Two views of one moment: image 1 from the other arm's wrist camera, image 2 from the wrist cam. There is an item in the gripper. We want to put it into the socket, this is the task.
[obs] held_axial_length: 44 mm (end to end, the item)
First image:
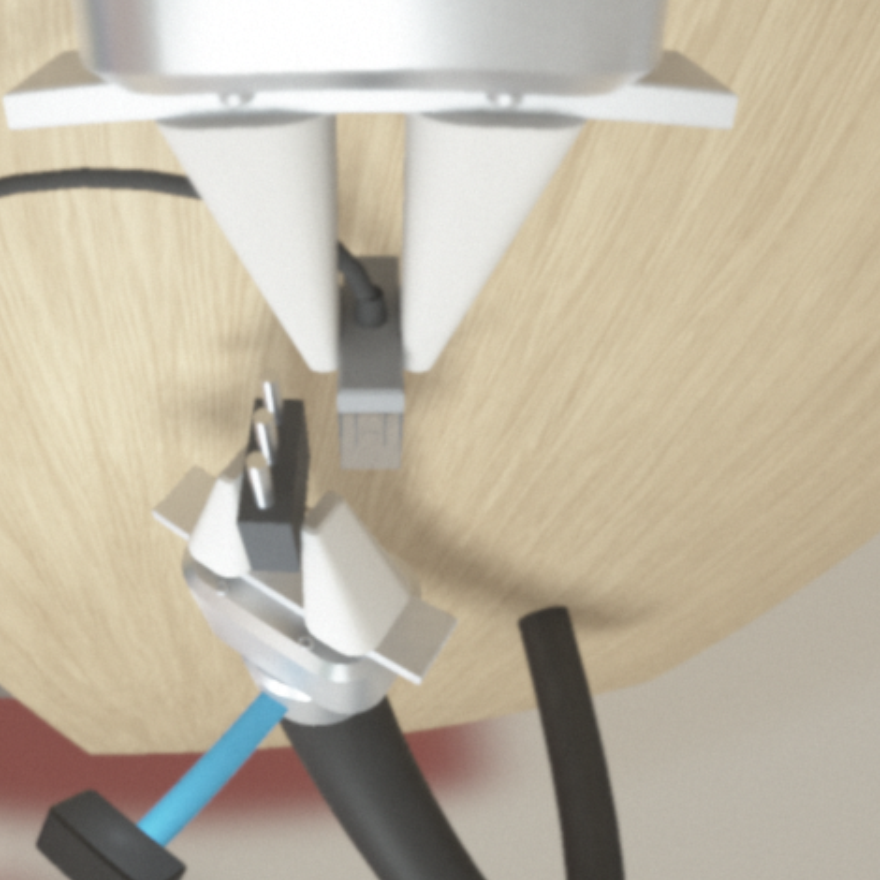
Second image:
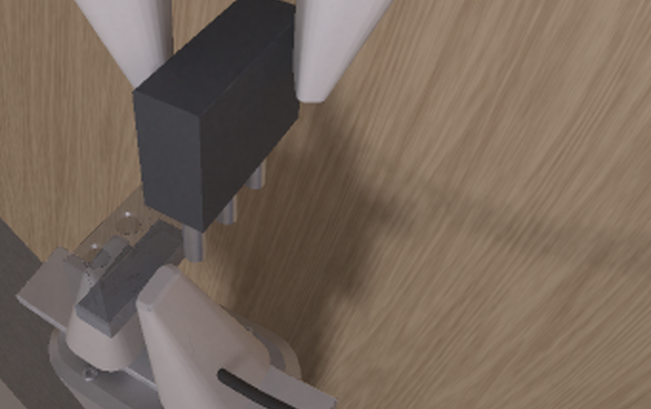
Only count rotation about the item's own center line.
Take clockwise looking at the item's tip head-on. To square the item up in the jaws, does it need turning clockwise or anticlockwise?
Clockwise
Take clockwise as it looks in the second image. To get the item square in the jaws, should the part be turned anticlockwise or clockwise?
Anticlockwise
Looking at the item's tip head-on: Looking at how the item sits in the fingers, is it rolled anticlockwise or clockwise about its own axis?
Anticlockwise
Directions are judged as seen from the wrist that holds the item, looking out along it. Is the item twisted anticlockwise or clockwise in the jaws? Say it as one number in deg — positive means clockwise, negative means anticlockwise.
31
